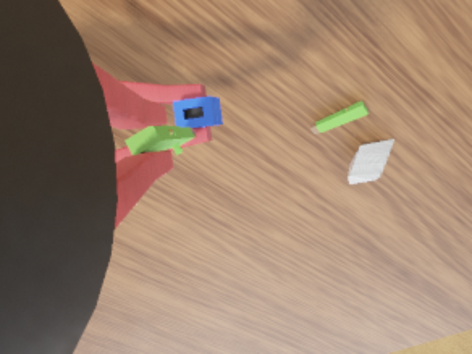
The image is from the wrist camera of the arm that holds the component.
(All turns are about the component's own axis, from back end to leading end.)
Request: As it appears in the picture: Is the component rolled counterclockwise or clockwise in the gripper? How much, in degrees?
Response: 22 deg counterclockwise
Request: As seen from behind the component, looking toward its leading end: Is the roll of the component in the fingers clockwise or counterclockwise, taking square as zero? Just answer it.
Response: Counterclockwise
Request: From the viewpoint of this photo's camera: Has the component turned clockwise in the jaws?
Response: No
